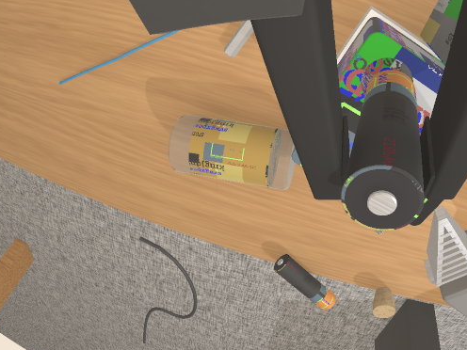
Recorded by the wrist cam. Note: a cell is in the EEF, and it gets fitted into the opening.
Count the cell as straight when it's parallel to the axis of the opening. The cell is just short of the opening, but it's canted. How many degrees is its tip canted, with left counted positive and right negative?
-5°
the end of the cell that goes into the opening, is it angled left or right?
right
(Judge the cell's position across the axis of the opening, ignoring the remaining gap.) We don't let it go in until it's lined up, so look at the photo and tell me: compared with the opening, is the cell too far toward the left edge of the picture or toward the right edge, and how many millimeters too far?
Toward the right edge, 1 mm
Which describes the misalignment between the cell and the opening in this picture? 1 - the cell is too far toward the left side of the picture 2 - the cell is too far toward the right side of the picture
2
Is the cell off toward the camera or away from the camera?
away from the camera
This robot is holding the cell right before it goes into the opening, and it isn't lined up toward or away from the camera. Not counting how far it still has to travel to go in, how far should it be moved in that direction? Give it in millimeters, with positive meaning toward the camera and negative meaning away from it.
+2 mm
